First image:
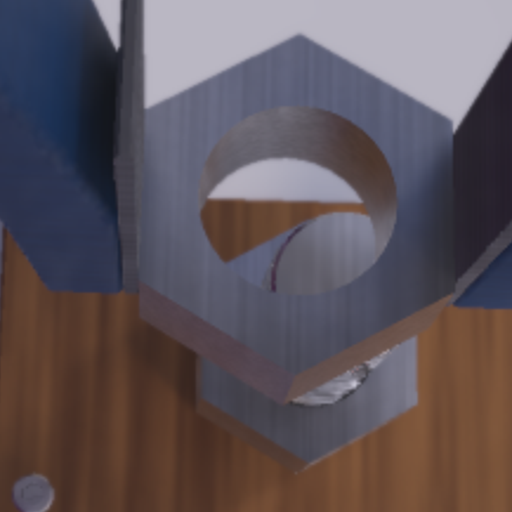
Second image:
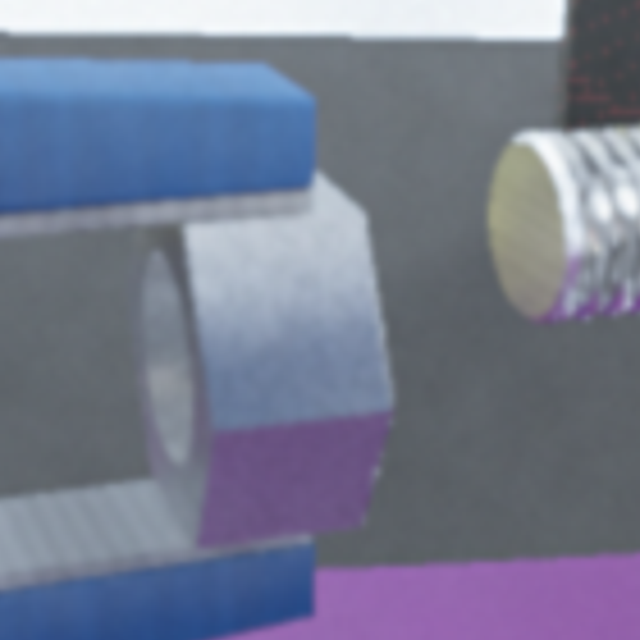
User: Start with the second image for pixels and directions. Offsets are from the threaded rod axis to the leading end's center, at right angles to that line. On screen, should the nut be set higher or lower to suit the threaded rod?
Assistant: higher
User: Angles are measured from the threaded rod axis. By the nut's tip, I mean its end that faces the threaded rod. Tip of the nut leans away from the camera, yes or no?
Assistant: No
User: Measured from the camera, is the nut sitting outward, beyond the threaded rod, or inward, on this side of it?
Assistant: Outward
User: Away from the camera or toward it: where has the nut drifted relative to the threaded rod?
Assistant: Away from it
